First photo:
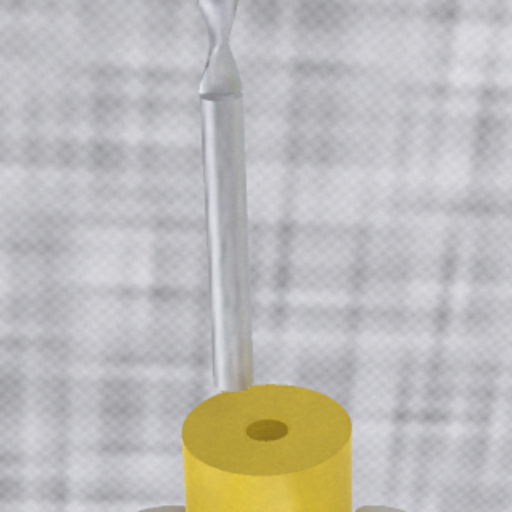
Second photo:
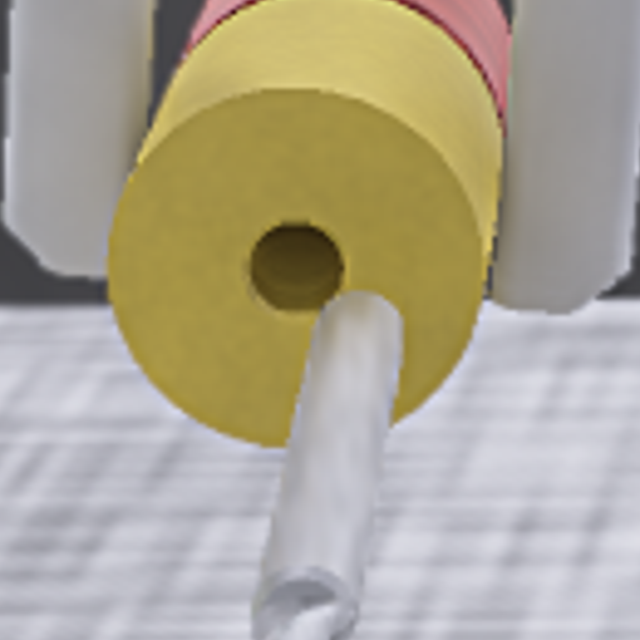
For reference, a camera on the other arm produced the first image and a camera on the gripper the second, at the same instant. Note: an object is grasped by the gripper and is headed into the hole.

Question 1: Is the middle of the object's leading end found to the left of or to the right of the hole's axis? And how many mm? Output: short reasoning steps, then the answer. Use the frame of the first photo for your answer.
Leading end at (233, 385), hole at (267, 427)
Gap along the axis ≈ 3.6 mm
Pushed straight in, it lands at (235, 421)
Its miss has a component of 31.6 px left
Scale that way ≈ 11.41 px/mm
Offset = 31.6 / 11.41 = 2.8 mm
=> Left, 2.8 mm

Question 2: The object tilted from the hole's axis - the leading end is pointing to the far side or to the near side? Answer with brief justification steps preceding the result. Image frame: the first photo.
Leading end at (233, 385)
30 mm back along its center line: (219, 53)
If it were straight, that would be at (221, 58)
The difference has a component of 5.1 px to the far side
At about 3.98 px/mm, that's 5.1 / 3.98 = 1.3 mm
Its back end leans asin(1.3 / 30) = 2° that way, so its leading end points to the near side
=> Near side

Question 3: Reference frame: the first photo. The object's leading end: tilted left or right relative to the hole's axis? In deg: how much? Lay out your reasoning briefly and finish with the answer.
Leading end at (233, 385)
30 mm back along its center line: (219, 53)
If it were straight, that would be at (221, 58)
The difference has a component of 2.1 px left
At about 12.65 px/mm, that's 2.1 / 12.65 = 0.2 mm
Its back end leans asin(0.2 / 30) = 0° that way
=> 0°

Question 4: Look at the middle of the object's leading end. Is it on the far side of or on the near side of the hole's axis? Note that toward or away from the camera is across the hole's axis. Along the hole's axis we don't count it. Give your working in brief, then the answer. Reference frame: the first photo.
The first photo: leading end at (233, 385), hole at (267, 427)
The second photo: leading end at (359, 330), hole at (295, 270)
Let g be the gap along the axis, d the offset away from the first photo's camera, and s the offset to the right in the first photo
s ≈ -2.8 mm
In the first photo it looks 3.8 mm out along the axis: 0.85 g + 0.53 d + 0.01 s = 3.8
In the second photo it looks 1.5 mm out along the axis: 0.31 g + 0.9 d + 0.29 s = 1.5
Solving: g = 3.7 mm, d = 1.3 mm
=> Far side
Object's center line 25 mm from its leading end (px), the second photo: (307, 595)
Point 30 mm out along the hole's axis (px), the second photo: (213, 543)
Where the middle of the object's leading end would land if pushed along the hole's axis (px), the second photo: (367, 301)
